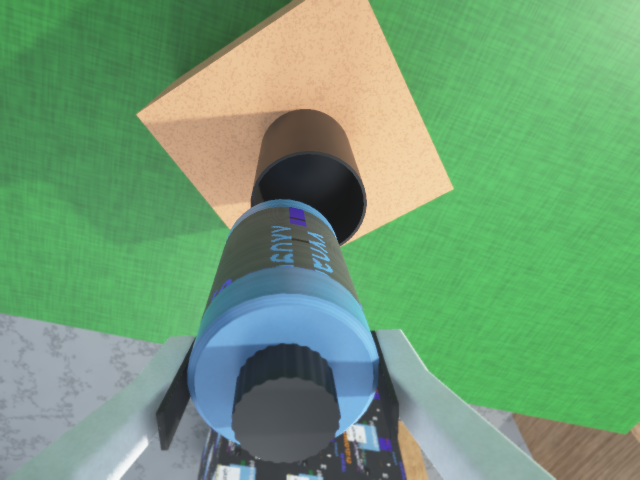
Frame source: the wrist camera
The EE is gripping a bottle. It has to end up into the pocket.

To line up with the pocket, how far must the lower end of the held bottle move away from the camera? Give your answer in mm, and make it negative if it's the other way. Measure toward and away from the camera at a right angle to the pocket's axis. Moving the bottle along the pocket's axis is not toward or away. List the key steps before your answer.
Leading end at [282, 251], pocket at [309, 206]
Gap along the axis ≈ 17.1 mm
Pushed straight in, it lands at [283, 231]
Its miss has a component of 24.1 px farther from the camera
Scale that way ≈ 1.98 px/mm
Offset = 24.1 / 1.98 = 12.2 mm
=> -12.2
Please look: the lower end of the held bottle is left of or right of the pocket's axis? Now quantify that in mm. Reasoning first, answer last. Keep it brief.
Leading end at [282, 251], pocket at [309, 206]
Gap along the axis ≈ 17.1 mm
Pushed straight in, it lands at [283, 231]
Its miss has a component of 26.2 px left
Scale that way ≈ 2.25 px/mm
Offset = 26.2 / 2.25 = 11.6 mm
=> 11.6 mm left
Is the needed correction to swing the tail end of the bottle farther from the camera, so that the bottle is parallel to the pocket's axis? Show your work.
If it were straight, the bottle would be seen about 33° from end-on
It's seen about 22° from end-on
Its tail end leans 33 - 22 = 11° closer to the camera, so its leading end points farther from the camera
=> Yes
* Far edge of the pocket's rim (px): [308, 252]
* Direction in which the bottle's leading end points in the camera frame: [-0.09, -0.36, 0.93]
